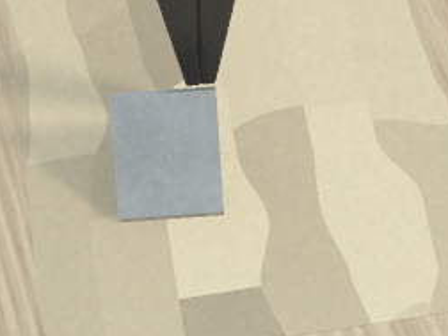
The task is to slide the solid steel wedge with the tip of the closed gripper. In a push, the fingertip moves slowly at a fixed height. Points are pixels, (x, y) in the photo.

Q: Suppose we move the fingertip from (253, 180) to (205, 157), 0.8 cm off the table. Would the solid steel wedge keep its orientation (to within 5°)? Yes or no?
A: No
